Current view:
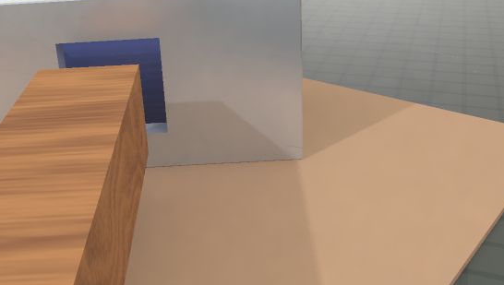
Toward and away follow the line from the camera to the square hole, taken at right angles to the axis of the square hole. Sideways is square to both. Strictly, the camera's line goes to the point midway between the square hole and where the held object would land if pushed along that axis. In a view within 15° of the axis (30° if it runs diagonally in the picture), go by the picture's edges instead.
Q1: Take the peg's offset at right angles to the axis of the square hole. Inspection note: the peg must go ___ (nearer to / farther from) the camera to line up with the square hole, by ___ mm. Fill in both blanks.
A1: Nearer to, 1.1 mm

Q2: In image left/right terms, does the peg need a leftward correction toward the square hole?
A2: No

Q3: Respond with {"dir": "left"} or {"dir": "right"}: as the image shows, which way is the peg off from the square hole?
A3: {"dir": "left"}

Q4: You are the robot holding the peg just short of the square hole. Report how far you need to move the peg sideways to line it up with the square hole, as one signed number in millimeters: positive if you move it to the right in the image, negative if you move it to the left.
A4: +2.0 mm

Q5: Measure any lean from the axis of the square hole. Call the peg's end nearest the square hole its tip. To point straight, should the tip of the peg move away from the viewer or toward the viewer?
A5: away
